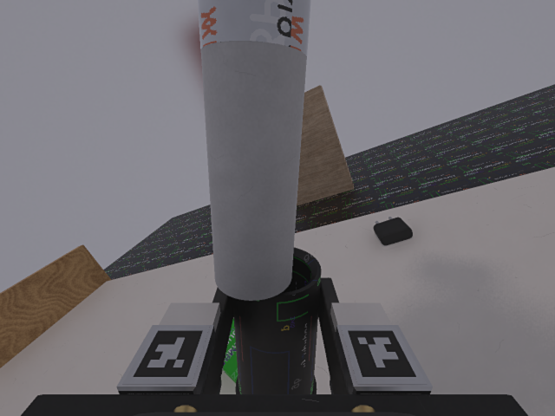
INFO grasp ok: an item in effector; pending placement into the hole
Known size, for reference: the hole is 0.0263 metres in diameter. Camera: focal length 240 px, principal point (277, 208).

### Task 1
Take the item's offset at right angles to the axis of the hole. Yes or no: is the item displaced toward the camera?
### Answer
Yes
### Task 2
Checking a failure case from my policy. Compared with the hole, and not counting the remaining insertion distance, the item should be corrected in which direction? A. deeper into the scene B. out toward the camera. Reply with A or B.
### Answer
A
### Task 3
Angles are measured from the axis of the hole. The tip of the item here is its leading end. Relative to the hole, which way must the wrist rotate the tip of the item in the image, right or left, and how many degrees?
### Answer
Right, 2 degrees
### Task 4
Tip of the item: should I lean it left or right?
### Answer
Right.
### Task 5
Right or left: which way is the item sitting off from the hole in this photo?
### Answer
left
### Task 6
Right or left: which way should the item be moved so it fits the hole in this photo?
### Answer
right
